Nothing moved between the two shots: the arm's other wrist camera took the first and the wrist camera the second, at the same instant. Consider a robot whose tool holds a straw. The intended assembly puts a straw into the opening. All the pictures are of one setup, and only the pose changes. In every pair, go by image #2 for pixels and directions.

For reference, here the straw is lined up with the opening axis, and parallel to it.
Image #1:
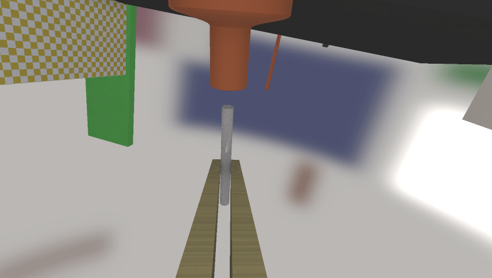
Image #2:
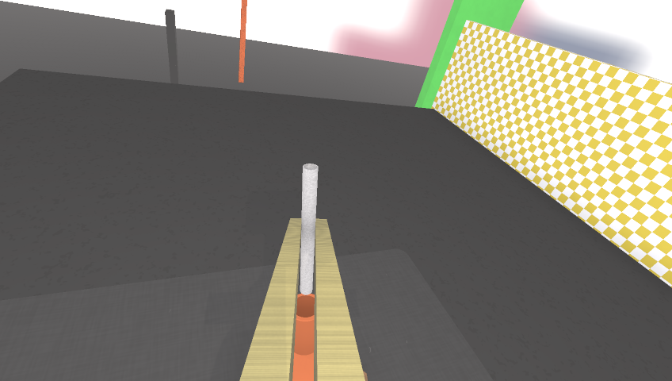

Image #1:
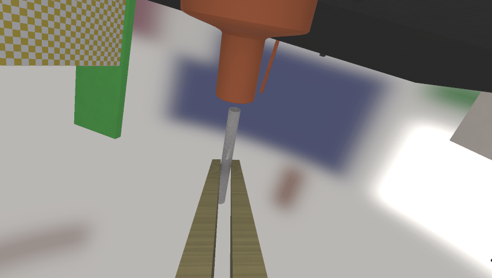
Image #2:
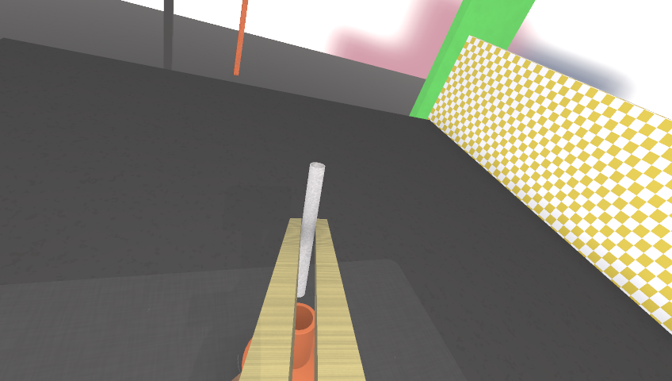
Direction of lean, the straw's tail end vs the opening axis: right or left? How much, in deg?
0°
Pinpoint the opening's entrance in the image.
(298, 317)
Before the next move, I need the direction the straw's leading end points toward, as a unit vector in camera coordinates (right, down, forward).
[-0.16, 0.90, 0.41]

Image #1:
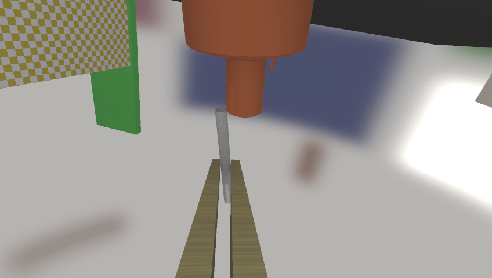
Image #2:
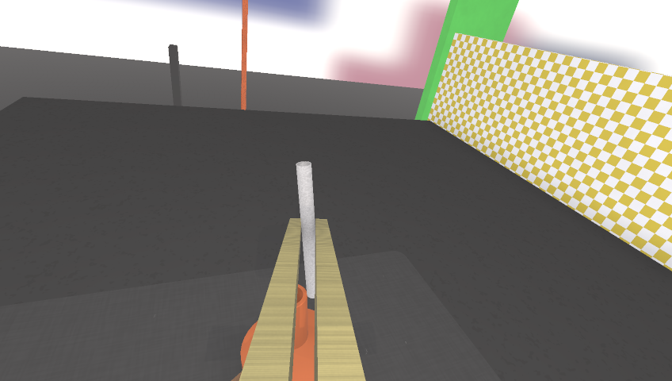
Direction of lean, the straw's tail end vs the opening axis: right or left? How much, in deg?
3° left
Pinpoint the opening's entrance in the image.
(288, 295)
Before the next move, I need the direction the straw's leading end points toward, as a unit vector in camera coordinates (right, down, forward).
[0.03, 0.91, 0.41]

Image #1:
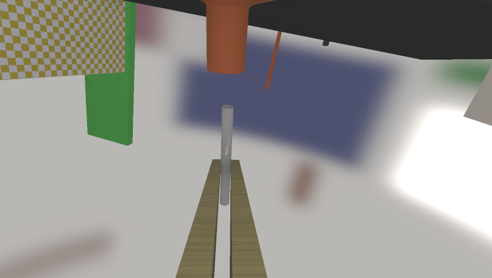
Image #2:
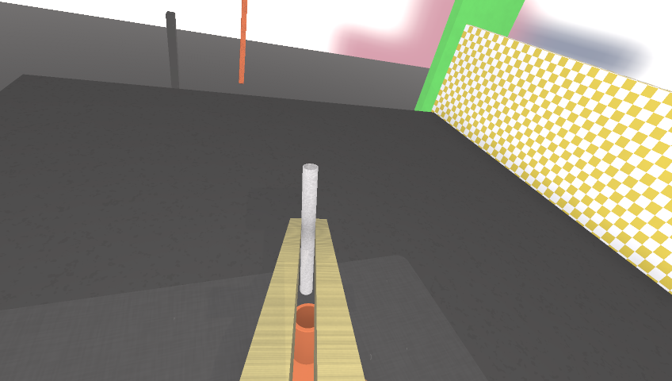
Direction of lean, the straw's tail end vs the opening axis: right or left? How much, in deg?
0°
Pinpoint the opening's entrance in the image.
(308, 316)
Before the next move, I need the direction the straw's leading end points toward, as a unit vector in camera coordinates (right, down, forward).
[-0.07, 0.88, 0.47]

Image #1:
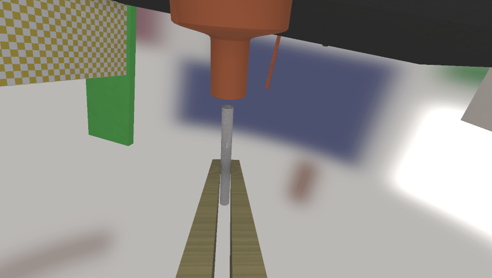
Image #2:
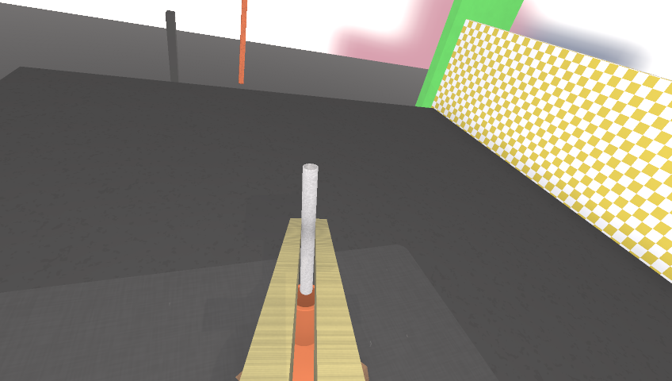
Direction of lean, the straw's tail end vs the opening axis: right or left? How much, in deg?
0°
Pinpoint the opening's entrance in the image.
(305, 296)
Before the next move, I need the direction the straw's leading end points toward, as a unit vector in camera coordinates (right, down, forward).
[-0.07, 0.88, 0.47]
